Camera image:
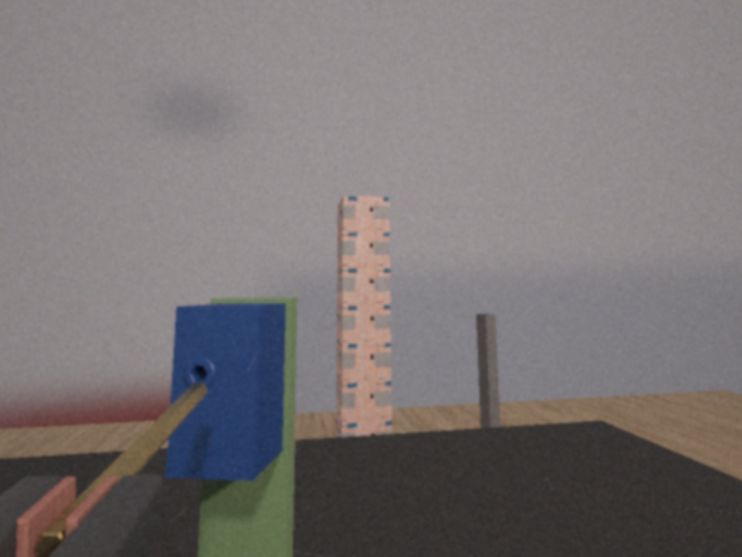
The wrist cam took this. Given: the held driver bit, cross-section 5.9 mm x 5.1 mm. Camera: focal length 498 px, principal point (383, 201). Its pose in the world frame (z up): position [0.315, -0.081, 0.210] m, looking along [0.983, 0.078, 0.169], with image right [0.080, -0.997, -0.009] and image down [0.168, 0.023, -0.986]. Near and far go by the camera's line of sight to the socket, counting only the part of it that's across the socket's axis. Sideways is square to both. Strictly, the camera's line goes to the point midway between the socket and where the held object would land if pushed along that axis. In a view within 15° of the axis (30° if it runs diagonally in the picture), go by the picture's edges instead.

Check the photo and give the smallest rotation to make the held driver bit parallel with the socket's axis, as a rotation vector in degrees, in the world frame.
[0, 8, -9]

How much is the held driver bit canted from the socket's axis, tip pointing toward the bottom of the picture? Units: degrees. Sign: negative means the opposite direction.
-11

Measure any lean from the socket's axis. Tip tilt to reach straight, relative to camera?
6° toward the camera.

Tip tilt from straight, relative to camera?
6° away from the camera.

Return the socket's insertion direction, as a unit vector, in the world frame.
[1.00, -0.04, 0.00]

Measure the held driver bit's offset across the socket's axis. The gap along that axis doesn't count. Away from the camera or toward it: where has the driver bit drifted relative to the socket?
Toward it

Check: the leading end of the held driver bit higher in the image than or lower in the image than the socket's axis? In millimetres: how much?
Lower, 5 mm

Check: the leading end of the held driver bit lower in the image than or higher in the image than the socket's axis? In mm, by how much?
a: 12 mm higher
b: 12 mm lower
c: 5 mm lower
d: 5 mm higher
c

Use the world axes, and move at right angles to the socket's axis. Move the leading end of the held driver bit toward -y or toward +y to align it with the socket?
+y

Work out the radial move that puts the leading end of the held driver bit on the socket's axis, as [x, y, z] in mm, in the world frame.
[0.5, 11.7, 1.1]
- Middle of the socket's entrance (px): (198, 373)
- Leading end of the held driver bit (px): (199, 390)
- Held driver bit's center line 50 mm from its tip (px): (125, 468)
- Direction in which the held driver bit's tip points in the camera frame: [-0.05, 0.03, 1.00]
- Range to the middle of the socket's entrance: 20.5 cm
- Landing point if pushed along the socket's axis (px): (229, 377)
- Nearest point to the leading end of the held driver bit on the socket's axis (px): (165, 386)
